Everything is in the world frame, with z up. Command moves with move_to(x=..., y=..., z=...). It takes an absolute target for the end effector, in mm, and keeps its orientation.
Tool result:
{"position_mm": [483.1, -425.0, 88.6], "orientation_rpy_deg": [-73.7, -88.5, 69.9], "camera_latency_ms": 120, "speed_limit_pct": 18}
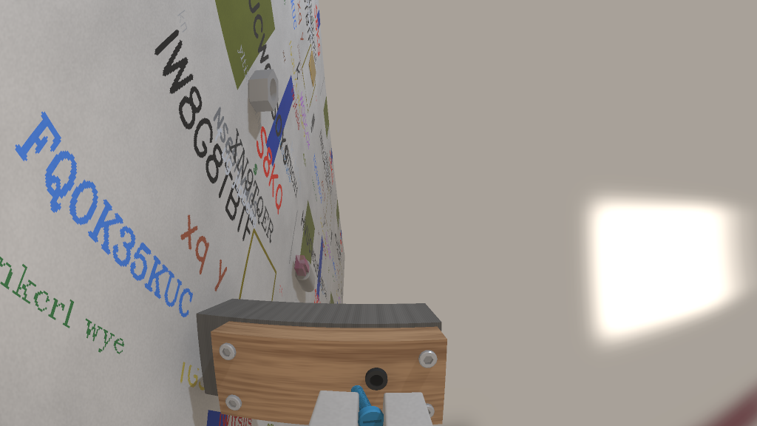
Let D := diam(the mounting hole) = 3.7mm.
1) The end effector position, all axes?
[483.1, -425.0, 88.6]
